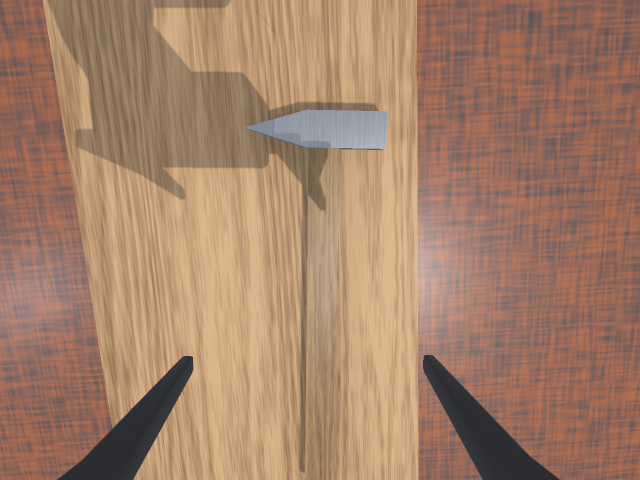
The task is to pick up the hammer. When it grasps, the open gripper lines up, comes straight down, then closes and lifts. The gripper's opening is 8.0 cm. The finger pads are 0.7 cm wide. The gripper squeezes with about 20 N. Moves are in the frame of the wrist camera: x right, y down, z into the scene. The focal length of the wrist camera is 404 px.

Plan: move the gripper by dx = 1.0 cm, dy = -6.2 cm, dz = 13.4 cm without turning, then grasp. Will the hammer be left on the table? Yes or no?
No
